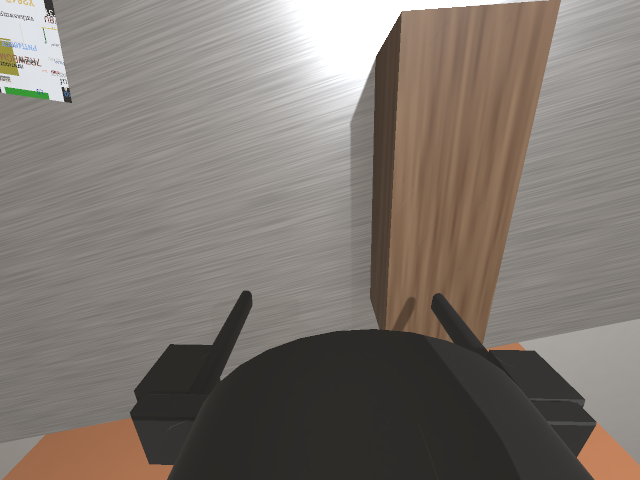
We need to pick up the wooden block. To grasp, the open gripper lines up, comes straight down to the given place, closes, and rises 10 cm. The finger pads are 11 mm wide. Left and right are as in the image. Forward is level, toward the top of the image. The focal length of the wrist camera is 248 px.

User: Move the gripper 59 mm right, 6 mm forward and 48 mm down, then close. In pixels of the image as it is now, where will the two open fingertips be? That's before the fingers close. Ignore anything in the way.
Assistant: (355, 251) and (489, 253)

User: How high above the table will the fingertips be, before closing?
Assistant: 26 mm

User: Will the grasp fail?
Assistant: No.

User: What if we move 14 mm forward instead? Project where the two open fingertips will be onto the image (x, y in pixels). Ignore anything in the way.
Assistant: (250, 274) and (435, 277)

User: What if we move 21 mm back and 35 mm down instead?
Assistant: (269, 294) and (405, 296)

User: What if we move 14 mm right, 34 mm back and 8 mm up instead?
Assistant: (280, 360) and (452, 363)

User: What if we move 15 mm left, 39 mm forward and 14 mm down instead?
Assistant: (224, 218) and (402, 220)
